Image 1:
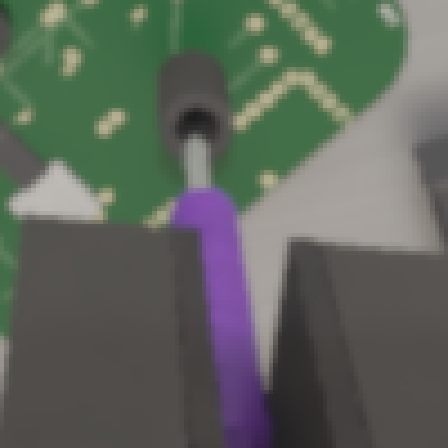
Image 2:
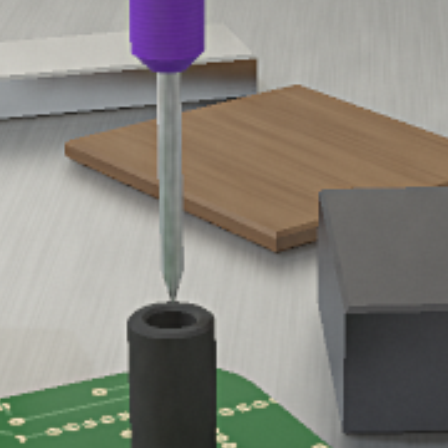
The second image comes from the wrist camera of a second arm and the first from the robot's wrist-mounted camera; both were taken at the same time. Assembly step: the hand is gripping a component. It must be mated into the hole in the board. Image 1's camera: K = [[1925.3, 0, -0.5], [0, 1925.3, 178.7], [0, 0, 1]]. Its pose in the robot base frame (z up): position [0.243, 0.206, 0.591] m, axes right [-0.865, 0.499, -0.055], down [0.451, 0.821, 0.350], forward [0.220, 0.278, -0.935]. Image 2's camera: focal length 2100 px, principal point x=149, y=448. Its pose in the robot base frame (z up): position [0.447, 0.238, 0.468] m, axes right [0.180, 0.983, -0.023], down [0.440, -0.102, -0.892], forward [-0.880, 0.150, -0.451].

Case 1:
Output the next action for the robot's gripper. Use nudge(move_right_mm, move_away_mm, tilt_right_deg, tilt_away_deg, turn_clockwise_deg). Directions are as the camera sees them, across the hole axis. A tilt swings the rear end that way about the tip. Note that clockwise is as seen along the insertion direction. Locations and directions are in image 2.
nudge(-0.2, 0.5, 0, 0, 0)
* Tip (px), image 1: x=193, y=138
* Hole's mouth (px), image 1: x=196, y=129
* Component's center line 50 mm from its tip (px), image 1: x=216, y=331
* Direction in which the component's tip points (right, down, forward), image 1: [0.06, -0.35, 0.94]
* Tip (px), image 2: x=173, y=301
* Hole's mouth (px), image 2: x=171, y=317
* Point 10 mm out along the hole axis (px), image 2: x=169, y=217
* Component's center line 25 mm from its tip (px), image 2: x=167, y=40
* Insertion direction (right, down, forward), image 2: [0.02, 0.89, 0.45]
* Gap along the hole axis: 1.8 mm
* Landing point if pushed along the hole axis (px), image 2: x=173, y=319
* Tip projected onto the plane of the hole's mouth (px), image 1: x=193, y=132
